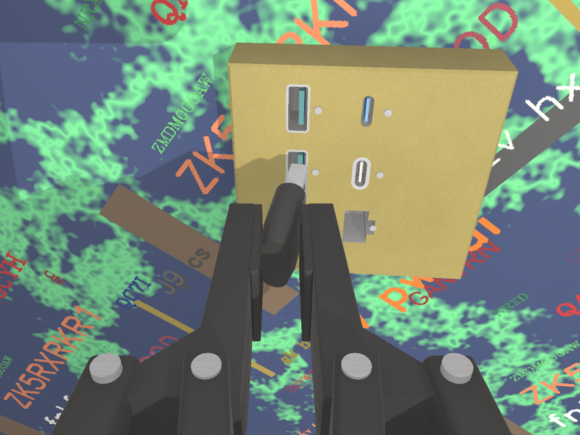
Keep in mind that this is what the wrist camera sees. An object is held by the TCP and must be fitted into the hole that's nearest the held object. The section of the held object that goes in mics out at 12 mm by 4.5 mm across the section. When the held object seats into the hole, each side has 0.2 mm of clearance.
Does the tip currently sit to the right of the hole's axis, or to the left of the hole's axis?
Right
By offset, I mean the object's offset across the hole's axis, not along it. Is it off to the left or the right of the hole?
right
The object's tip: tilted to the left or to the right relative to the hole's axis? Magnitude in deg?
Right, 7°
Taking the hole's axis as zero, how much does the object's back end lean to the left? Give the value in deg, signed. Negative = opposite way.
7
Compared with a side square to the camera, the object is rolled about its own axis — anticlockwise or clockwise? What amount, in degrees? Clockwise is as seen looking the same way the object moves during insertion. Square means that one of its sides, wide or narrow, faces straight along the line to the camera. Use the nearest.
Anticlockwise, 13°
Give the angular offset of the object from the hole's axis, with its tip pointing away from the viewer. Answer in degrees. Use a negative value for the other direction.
-4
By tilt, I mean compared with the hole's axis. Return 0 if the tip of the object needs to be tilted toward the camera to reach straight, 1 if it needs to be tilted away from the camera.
1
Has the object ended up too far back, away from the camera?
No
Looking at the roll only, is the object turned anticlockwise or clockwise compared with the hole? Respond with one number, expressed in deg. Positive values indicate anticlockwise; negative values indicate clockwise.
0
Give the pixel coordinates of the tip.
(299, 182)
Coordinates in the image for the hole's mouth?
(296, 171)
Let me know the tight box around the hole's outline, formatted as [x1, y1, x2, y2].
[287, 151, 306, 189]
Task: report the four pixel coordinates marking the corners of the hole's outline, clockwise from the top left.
(288, 151), (306, 152), (304, 189), (287, 188)
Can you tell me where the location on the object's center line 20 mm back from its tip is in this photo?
(284, 231)
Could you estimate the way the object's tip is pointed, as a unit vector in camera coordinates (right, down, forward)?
[0.20, -0.63, 0.75]
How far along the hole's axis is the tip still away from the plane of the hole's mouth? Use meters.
0.0087 m
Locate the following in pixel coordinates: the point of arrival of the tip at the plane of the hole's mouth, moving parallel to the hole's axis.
(300, 165)
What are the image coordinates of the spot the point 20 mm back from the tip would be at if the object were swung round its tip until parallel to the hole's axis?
(294, 228)
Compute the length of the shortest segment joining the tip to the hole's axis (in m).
0.0023 m
